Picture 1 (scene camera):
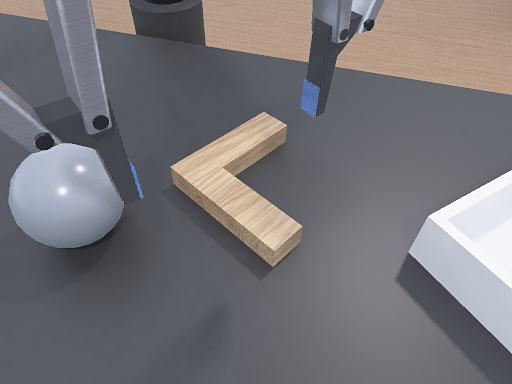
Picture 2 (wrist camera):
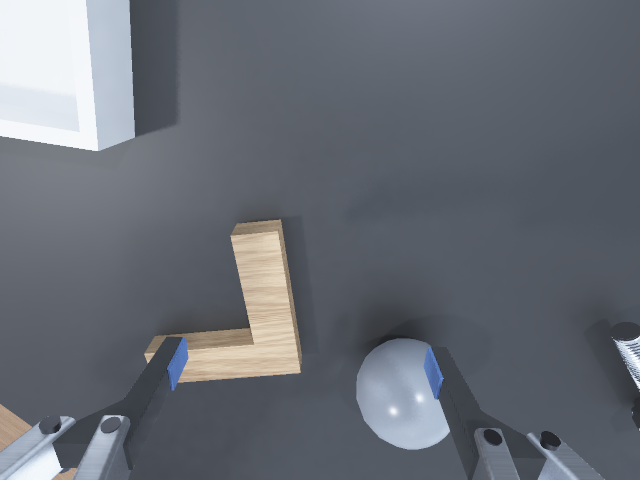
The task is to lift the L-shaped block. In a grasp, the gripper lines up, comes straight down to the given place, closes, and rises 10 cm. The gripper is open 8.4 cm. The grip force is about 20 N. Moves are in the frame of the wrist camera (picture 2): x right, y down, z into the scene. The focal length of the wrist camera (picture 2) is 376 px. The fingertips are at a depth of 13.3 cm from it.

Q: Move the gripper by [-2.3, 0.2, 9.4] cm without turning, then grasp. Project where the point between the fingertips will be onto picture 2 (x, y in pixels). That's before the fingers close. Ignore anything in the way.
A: [274, 308]

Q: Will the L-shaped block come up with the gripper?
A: Yes.

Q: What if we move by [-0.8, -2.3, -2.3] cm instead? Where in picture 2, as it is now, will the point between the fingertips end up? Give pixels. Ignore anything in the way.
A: [275, 297]

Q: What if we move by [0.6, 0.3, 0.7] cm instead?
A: [323, 355]

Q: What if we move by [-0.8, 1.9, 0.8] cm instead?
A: [285, 397]

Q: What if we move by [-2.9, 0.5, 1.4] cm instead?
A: [234, 353]

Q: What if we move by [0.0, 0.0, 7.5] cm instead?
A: [311, 311]

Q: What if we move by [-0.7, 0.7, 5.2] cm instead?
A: [296, 334]

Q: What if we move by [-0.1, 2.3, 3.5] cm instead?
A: [308, 379]
